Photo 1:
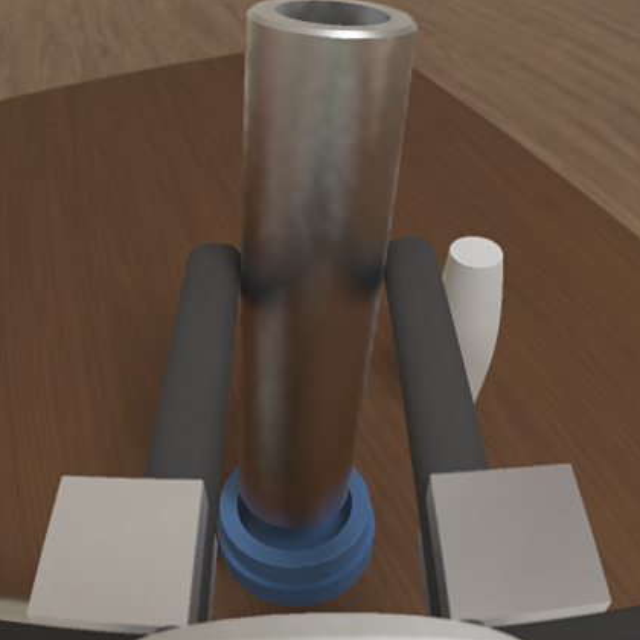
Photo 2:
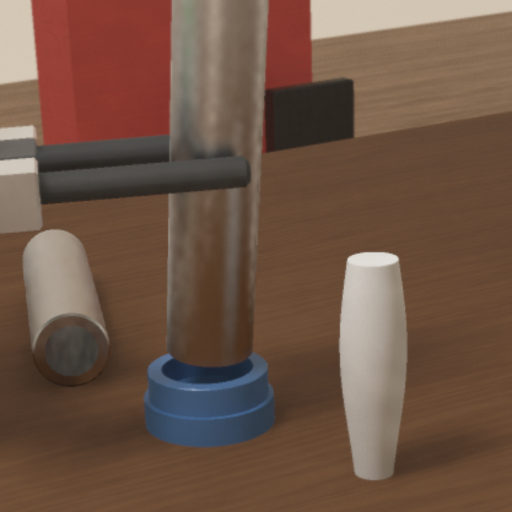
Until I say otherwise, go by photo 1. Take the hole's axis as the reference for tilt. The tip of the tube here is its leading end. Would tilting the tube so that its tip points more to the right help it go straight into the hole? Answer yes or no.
yes
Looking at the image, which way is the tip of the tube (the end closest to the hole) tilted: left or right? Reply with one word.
left
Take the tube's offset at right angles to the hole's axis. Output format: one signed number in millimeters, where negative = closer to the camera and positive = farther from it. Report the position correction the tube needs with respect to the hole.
-1.3
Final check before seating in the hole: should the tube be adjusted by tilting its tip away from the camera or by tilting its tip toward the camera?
It should be adjusted by tilting its tip 3.3° away from the camera.
